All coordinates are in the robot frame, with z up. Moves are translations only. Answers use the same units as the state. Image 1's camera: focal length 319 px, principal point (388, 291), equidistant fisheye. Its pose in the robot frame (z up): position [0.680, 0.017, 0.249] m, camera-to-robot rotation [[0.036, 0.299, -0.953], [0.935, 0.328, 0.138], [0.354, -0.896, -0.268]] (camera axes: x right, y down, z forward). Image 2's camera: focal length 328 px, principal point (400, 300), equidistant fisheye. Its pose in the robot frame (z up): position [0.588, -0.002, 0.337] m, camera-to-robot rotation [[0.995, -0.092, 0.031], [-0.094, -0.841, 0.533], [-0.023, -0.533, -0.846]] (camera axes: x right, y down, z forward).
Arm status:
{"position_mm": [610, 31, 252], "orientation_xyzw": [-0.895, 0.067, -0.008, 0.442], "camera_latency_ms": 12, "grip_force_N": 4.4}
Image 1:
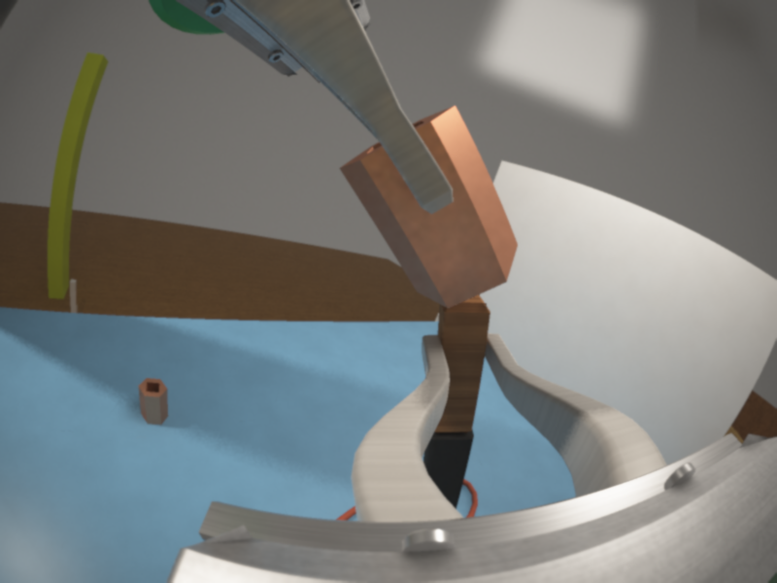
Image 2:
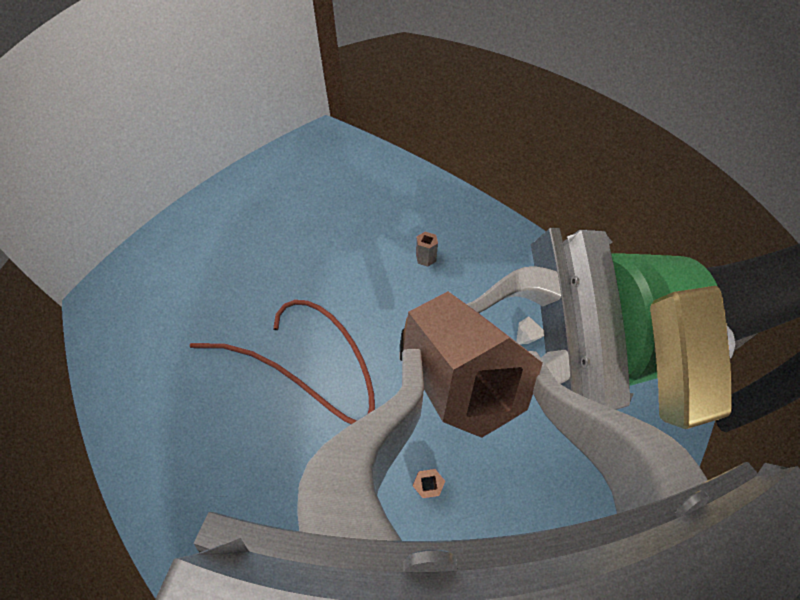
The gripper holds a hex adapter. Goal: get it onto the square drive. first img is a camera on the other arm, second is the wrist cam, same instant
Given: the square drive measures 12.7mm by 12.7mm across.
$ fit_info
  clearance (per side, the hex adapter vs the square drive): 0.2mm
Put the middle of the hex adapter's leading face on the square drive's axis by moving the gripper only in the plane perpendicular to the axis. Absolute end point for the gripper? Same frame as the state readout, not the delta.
[605, 32, 252]
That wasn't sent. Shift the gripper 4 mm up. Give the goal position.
[610, 31, 256]
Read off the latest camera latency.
12 ms
